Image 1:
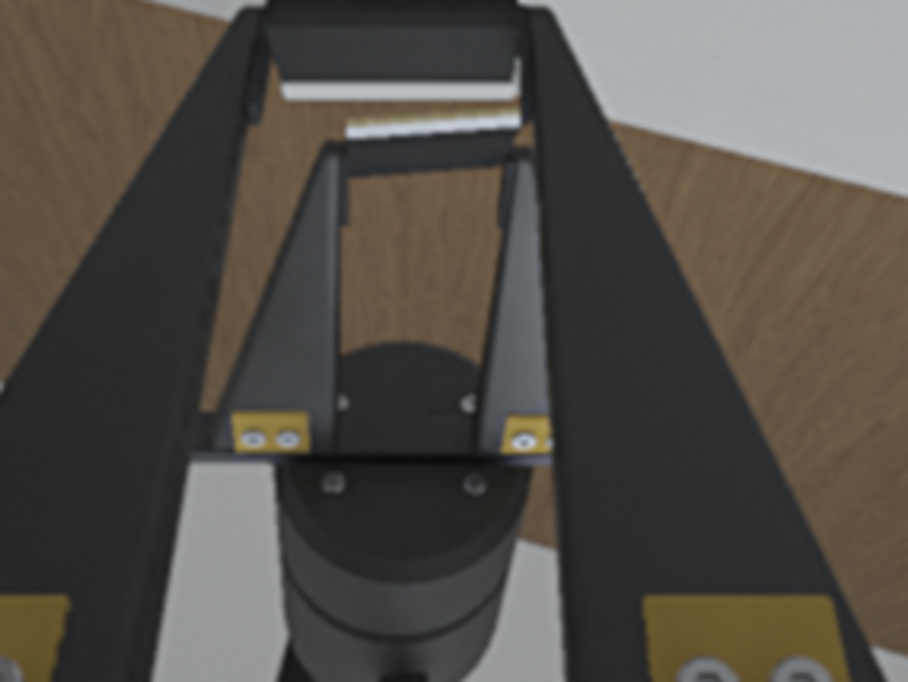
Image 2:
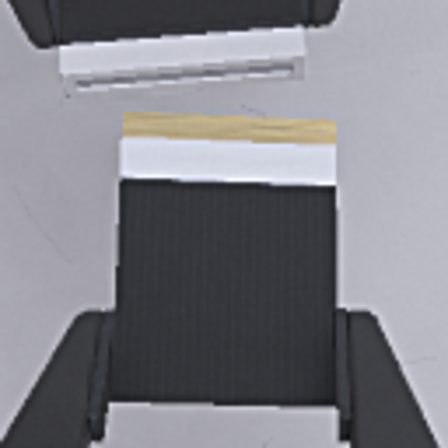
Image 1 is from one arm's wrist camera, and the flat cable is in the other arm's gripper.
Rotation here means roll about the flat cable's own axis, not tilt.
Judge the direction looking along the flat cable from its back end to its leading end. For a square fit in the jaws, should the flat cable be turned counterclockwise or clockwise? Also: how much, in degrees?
6° counterclockwise
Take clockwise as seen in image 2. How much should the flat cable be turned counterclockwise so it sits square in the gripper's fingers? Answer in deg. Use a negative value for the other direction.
6
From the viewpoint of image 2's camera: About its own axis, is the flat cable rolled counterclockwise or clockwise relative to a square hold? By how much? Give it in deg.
6° clockwise
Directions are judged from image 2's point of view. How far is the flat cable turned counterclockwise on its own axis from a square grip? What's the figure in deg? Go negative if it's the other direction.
-6
